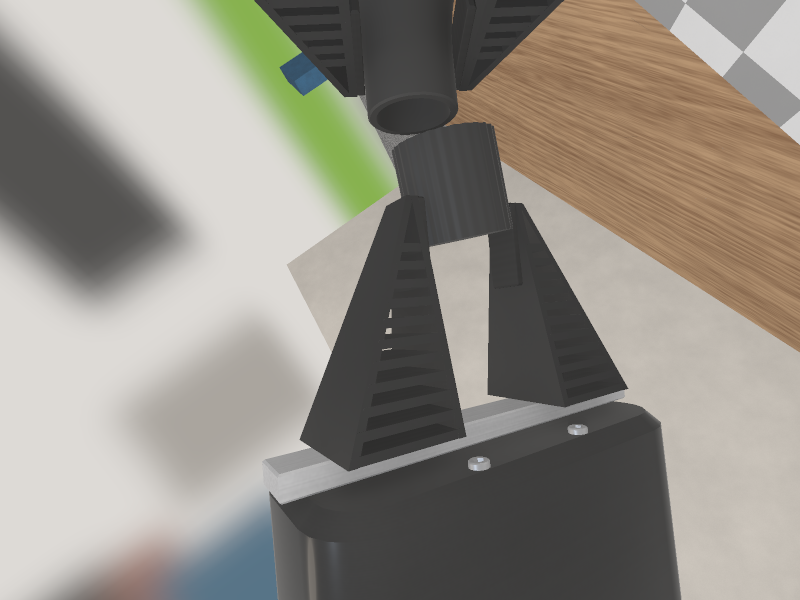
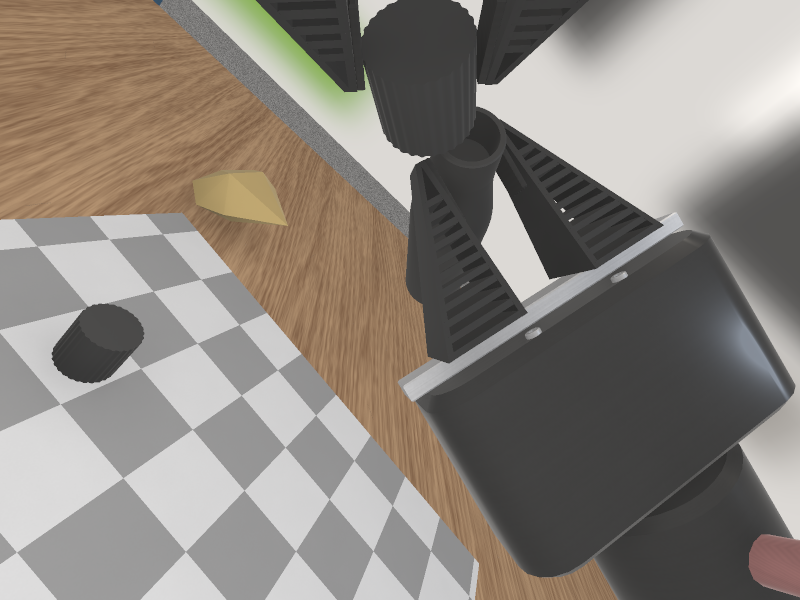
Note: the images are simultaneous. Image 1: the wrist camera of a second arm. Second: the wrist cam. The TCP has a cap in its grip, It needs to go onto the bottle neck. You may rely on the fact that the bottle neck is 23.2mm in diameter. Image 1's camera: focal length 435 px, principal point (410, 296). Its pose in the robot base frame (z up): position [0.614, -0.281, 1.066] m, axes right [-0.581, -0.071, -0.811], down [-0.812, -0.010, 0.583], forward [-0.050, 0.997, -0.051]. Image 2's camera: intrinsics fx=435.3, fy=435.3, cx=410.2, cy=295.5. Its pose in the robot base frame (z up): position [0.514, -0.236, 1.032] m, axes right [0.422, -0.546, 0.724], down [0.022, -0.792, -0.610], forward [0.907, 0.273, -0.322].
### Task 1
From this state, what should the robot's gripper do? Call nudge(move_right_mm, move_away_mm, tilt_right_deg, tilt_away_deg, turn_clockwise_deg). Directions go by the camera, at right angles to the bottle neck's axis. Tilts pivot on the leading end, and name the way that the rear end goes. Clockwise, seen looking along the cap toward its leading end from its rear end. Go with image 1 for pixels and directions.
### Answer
nudge(-7.1, -12.2, -6, -8, 0)
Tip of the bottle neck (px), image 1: (413, 116)
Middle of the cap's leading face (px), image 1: (442, 141)
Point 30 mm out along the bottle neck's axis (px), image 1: (424, 232)
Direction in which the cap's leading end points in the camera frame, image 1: [-0.21, -0.97, -0.08]
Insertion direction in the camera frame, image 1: [-0.10, -0.99, 0.04]
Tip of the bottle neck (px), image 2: (470, 135)
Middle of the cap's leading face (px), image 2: (428, 116)
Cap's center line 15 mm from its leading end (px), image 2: (422, 79)
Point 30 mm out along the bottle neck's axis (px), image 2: (490, 58)
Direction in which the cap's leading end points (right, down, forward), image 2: [0.13, 0.31, 0.94]
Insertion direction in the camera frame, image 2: [-0.03, 0.28, 0.96]
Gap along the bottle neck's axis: 2.6 mm
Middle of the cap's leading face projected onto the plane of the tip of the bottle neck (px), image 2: (427, 122)
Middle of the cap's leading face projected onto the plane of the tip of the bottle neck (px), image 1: (441, 132)

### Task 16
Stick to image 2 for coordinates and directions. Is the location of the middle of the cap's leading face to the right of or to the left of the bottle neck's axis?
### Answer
Left

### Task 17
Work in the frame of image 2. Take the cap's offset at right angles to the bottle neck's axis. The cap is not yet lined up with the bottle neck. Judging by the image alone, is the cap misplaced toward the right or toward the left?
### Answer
Toward the left
